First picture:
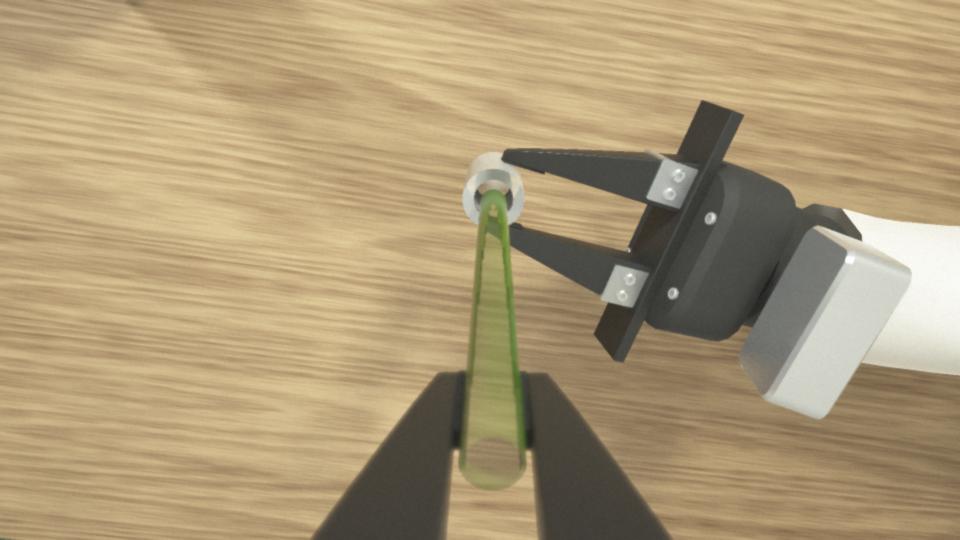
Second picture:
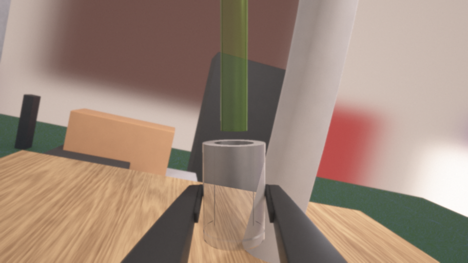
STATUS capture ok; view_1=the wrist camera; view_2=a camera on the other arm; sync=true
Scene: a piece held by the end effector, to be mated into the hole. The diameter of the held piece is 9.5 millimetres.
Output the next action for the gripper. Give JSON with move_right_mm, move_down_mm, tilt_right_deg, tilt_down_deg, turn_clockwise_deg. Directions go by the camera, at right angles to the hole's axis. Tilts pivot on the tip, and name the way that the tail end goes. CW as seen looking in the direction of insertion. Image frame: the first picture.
{"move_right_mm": 0.0, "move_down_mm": 0.0, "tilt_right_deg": 0, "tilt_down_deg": 0, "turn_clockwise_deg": 0}
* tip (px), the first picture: [493, 202]
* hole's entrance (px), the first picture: [493, 199]
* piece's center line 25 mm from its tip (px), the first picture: [493, 222]
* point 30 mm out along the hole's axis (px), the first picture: [493, 222]
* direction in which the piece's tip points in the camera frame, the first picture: [0.02, -0.35, 0.94]
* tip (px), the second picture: [234, 130]
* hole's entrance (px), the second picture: [234, 142]
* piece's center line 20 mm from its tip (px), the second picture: [234, 74]
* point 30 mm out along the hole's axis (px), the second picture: [234, 58]
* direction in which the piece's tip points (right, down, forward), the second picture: [0.00, 1.00, 0.07]
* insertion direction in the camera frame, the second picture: [0.00, 1.00, 0.07]
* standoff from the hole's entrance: 4 mm
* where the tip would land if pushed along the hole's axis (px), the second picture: [234, 142]
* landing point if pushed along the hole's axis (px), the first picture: [493, 199]
